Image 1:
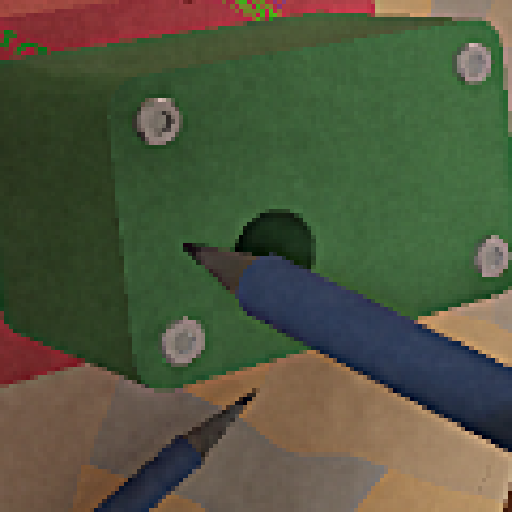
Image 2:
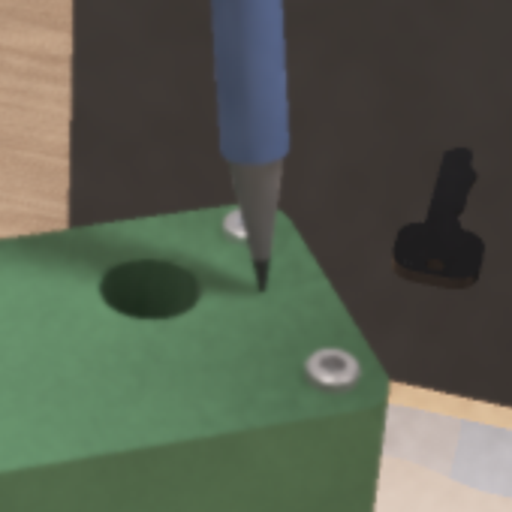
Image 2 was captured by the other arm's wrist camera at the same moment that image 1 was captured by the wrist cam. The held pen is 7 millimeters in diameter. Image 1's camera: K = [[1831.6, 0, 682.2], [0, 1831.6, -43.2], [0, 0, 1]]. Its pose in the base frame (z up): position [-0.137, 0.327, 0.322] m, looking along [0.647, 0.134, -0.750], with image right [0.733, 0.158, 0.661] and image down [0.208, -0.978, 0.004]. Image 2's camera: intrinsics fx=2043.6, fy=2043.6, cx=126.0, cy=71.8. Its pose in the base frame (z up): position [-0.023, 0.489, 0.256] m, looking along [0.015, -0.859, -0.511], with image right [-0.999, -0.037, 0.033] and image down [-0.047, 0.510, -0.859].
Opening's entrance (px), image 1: [275, 255]
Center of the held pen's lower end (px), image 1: [185, 245]
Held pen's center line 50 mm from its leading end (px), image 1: [459, 383]
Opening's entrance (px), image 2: [150, 287]
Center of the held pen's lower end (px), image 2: [262, 290]
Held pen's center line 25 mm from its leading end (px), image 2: [250, 73]
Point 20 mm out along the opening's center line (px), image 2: [157, 127]
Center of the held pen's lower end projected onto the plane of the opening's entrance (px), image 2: [262, 292]
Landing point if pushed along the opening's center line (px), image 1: [184, 245]
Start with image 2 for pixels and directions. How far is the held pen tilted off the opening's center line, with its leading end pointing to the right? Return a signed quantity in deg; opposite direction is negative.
7
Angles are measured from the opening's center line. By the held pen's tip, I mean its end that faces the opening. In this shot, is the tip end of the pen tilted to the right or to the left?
It's tilted to the right.
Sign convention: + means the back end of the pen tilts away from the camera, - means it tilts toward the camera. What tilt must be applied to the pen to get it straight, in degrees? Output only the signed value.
-7
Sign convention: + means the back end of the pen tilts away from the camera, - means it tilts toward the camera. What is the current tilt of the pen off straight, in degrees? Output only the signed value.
+7
